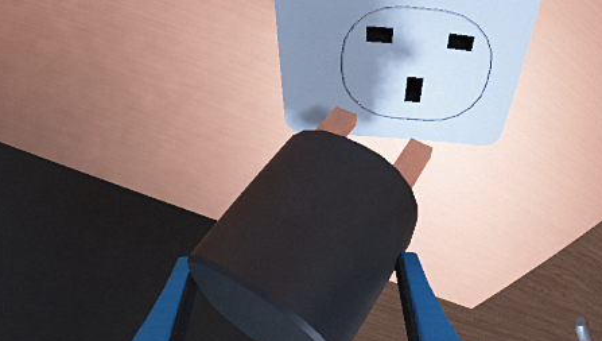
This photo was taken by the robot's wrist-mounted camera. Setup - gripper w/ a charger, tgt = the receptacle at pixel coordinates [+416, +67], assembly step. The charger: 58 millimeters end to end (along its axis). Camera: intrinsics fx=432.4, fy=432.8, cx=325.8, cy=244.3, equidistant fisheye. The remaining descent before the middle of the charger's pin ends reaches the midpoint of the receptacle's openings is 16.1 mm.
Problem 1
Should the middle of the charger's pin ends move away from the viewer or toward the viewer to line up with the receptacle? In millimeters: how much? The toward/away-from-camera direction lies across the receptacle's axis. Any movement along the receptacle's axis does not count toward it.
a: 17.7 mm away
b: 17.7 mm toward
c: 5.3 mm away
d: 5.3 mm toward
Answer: b
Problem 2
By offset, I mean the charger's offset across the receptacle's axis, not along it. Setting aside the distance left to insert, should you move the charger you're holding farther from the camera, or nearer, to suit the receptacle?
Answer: Nearer
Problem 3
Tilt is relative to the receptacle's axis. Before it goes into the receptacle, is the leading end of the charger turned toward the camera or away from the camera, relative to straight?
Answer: toward
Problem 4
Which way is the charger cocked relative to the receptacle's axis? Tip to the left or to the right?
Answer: right
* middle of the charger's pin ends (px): [380, 153]
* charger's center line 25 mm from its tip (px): [334, 217]
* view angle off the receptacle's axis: 30°
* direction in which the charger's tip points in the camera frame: [0.52, -0.74, 0.42]
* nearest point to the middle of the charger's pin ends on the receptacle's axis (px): [421, 99]
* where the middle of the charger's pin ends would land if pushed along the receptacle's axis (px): [380, 119]
